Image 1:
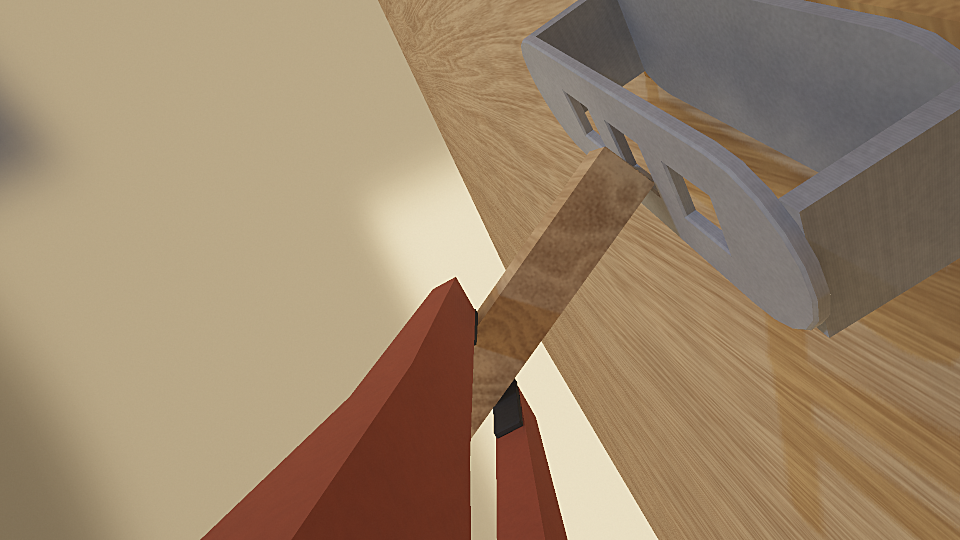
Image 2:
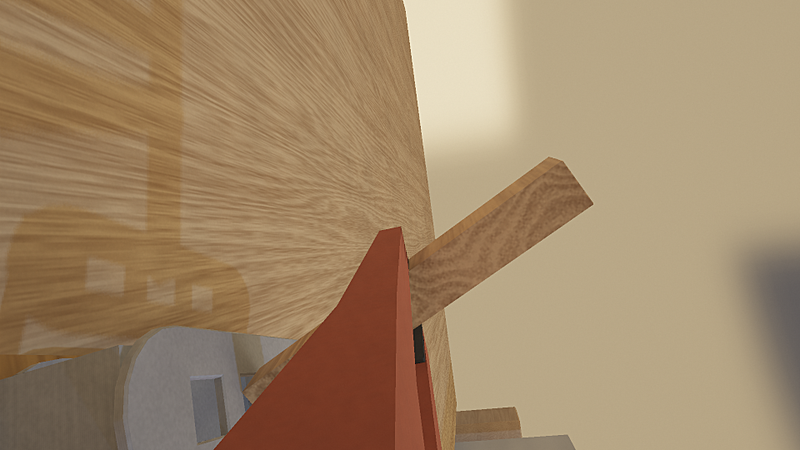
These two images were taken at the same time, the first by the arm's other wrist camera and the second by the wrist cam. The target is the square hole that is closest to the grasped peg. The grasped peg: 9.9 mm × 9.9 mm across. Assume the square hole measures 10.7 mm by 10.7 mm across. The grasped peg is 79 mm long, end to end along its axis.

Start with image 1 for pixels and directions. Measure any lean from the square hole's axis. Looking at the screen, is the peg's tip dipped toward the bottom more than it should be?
No
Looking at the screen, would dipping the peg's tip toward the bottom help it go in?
Yes
